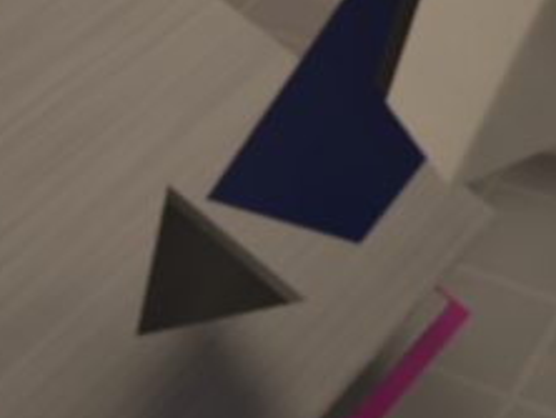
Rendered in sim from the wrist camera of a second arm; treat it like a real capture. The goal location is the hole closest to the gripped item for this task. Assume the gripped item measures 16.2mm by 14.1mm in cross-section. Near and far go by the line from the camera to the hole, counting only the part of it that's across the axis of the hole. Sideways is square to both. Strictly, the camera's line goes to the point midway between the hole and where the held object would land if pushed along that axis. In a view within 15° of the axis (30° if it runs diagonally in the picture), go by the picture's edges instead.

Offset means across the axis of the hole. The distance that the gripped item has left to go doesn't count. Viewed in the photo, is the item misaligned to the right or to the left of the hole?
Right
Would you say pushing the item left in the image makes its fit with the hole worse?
No
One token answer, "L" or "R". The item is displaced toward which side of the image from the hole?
R
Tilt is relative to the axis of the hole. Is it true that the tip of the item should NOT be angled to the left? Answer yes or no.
yes
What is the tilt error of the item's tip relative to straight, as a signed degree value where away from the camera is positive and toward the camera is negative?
-7.0°
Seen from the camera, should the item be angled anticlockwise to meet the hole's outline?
Yes
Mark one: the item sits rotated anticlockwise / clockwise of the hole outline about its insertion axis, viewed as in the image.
clockwise
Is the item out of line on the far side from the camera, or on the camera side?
On the far side from the camera, 1.5 mm.
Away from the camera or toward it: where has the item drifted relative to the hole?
Away from it
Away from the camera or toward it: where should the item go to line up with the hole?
Toward it
